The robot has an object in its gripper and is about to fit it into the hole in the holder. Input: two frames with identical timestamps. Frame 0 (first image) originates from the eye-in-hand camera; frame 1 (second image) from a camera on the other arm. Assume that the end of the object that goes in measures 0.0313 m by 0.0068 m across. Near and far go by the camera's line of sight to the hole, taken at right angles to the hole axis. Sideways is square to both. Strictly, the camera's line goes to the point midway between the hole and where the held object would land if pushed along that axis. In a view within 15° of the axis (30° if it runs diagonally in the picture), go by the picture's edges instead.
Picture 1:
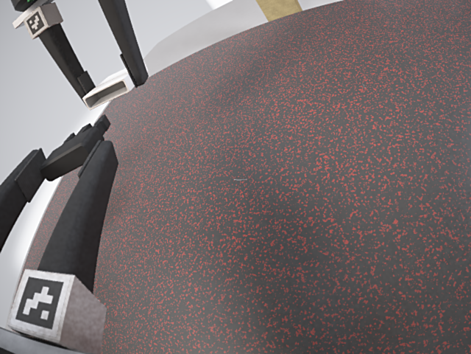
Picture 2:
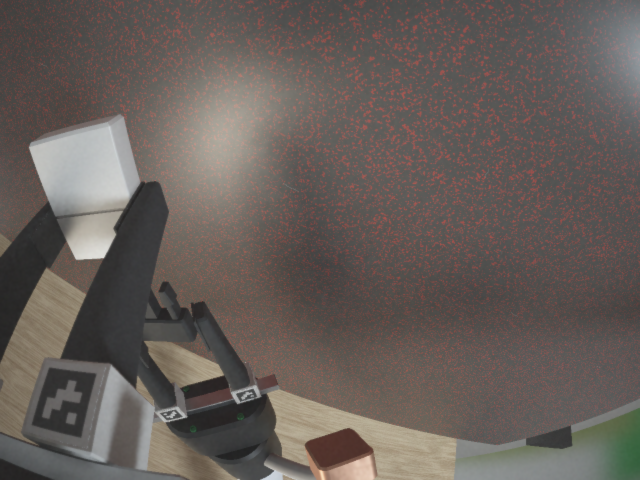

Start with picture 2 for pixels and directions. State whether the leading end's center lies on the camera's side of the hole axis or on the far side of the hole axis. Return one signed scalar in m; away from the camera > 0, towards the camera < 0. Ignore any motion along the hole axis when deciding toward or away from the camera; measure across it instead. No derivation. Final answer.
0.009

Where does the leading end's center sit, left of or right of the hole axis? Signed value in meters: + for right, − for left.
0.003

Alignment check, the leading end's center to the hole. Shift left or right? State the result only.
left

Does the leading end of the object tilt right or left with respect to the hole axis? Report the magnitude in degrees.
1.7° left

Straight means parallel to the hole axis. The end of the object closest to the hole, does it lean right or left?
It leans left.

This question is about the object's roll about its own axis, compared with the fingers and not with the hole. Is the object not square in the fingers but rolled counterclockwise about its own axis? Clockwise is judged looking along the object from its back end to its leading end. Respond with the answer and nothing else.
yes
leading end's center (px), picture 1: [89, 129]
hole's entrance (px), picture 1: [105, 94]
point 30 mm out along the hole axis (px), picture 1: [84, 115]
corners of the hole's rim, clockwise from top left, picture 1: [84, 99], [123, 80], [128, 90], [89, 108]
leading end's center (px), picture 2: [139, 287]
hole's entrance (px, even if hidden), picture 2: [115, 249]
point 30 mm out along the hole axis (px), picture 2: [141, 304]
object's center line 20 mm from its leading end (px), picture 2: [155, 316]
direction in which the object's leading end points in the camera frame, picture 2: [-0.05, -0.80, -0.60]
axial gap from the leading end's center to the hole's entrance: 0.028 m
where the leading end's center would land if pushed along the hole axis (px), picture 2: [116, 236]
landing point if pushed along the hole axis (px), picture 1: [107, 108]

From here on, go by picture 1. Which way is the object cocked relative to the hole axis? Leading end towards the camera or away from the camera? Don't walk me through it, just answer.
away

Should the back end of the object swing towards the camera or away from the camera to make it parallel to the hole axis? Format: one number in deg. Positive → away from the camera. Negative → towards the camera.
2.4
